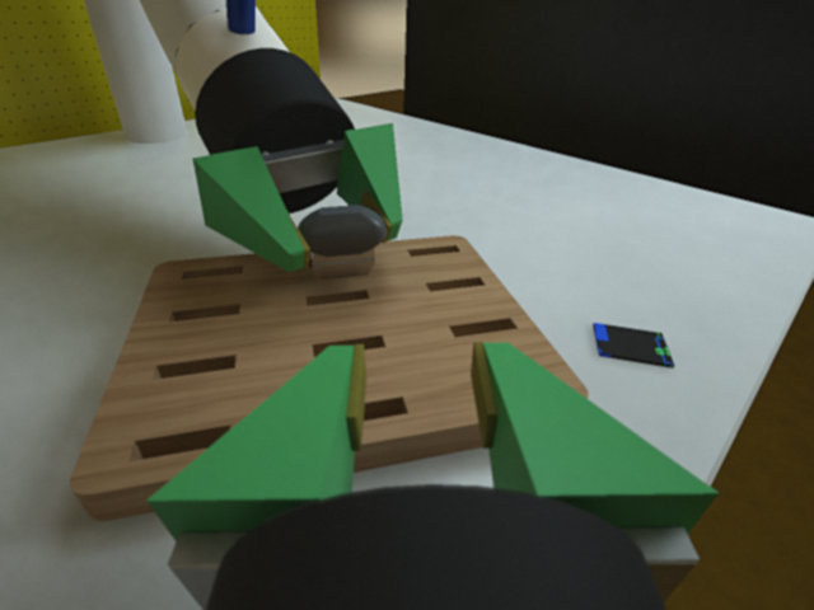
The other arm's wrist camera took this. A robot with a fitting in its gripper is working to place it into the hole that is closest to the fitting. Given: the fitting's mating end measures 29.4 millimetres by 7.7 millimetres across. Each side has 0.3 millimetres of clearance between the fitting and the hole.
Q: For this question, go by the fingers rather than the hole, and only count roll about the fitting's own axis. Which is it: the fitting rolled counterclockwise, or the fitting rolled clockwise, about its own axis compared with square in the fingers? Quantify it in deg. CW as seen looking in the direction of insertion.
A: Clockwise, 20 degrees
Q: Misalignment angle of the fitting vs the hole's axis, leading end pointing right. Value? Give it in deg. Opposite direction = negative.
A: 0
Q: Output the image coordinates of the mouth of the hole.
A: [337, 297]
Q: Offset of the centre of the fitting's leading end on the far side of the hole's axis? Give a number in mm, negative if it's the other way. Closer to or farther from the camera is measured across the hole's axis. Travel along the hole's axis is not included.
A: 9.5
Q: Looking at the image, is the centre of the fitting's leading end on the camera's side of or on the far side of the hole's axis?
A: Far side
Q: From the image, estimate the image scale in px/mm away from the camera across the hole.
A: 1.2
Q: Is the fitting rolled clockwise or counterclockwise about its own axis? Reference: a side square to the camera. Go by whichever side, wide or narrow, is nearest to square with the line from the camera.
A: Counterclockwise
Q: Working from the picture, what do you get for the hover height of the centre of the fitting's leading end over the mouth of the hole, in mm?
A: 7.1 mm
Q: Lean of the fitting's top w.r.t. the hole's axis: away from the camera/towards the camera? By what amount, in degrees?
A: 0 degrees
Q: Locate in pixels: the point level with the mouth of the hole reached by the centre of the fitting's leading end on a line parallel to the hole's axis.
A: [344, 286]
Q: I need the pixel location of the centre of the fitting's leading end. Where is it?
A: [344, 274]
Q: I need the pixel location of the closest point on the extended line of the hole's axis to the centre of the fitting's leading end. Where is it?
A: [336, 285]
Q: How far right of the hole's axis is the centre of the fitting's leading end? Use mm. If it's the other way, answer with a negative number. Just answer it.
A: 3.7
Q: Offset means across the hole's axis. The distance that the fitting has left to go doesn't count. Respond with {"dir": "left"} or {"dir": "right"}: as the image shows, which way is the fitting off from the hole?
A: {"dir": "right"}
